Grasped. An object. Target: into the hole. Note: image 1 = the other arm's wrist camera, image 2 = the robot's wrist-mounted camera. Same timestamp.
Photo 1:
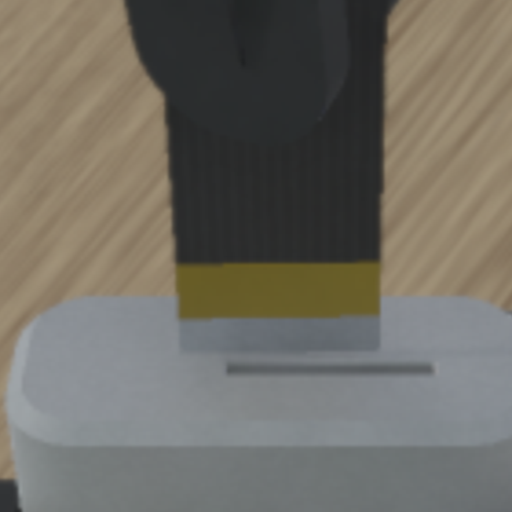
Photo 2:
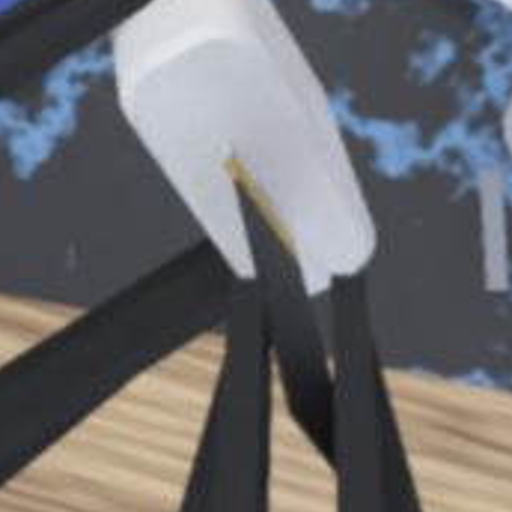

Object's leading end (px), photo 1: (280, 349)
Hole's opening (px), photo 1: (330, 367)
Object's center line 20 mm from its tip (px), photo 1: (276, 166)
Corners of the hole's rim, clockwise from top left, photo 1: (227, 362), (434, 362), (434, 373), (227, 373)
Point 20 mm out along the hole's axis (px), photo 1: (331, 185)
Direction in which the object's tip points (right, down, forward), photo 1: [0.00, 0.78, 0.62]
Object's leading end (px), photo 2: (257, 185)
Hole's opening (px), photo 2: (262, 210)
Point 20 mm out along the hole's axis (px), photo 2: (284, 294)
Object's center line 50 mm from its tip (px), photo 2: (320, 427)
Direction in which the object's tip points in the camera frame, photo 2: [-0.18, -0.54, 0.82]
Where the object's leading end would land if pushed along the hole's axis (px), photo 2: (256, 181)
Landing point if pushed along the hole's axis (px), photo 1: (280, 356)
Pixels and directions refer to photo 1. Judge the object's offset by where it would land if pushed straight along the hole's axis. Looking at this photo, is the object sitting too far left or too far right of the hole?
It's sitting too far left.
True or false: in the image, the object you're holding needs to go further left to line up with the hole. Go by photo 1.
False
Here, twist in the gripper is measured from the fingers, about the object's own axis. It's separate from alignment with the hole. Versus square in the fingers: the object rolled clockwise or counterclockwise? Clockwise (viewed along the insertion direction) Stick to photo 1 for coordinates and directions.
Counterclockwise
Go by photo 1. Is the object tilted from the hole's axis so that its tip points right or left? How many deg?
0 degrees
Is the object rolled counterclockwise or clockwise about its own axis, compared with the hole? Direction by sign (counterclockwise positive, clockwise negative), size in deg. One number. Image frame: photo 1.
1
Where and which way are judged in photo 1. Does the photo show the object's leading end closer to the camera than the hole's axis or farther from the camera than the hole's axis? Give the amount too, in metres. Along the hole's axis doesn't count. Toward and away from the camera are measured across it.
Farther, 0.0016 m
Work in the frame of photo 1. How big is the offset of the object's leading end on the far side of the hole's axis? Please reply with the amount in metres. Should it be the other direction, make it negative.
0.0016
